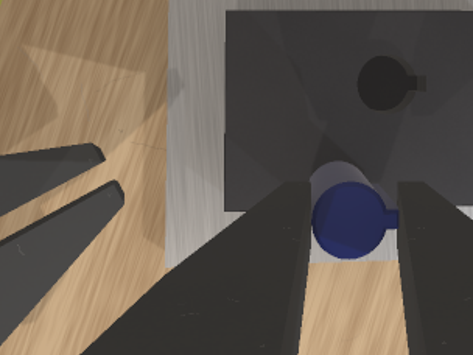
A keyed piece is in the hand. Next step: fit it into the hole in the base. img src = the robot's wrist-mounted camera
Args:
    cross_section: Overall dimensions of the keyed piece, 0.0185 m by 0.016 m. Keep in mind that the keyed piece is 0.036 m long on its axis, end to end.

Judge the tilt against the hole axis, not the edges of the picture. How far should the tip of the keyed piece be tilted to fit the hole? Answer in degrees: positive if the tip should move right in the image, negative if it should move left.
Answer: +3°
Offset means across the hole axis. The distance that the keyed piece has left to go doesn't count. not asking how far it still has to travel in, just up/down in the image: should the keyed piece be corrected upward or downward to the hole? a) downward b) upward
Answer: b
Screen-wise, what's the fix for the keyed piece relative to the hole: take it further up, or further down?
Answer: Take it further up on the screen.
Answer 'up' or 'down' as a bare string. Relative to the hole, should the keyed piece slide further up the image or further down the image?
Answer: up
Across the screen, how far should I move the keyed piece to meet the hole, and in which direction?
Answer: 13.5 mm to the right
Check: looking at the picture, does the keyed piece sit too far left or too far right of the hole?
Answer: Too far left
